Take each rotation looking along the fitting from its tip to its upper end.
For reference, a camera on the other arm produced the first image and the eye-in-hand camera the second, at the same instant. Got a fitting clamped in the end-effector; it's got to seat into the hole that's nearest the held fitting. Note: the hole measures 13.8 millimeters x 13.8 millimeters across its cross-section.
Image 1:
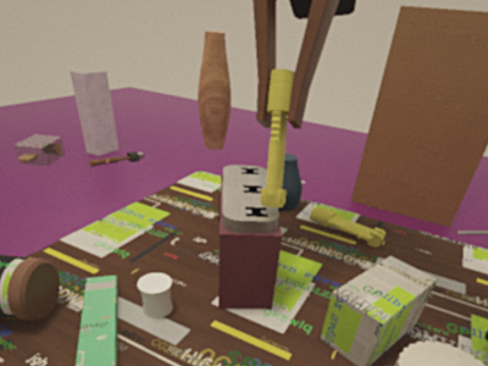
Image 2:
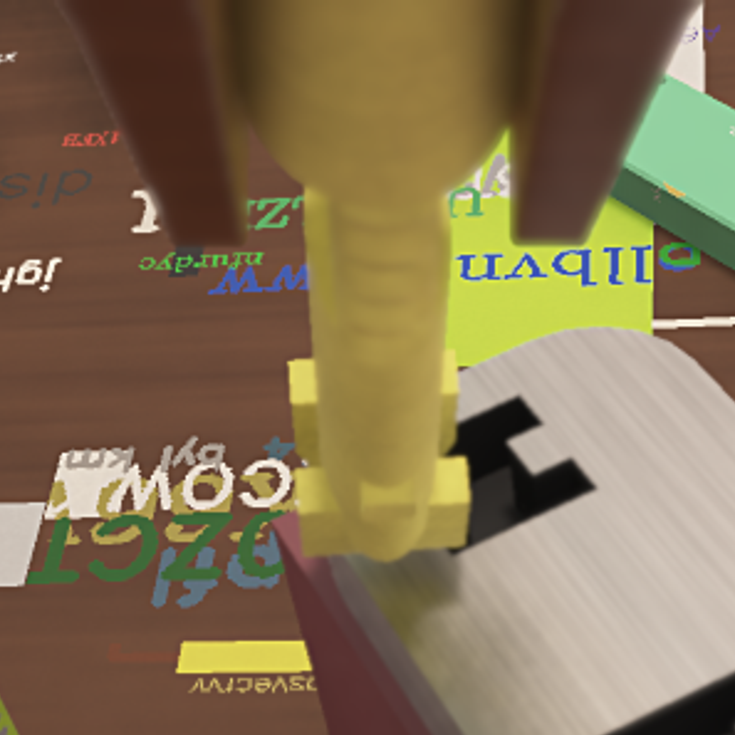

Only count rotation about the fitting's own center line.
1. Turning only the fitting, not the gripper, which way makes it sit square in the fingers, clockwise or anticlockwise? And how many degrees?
Anticlockwise, 4 degrees
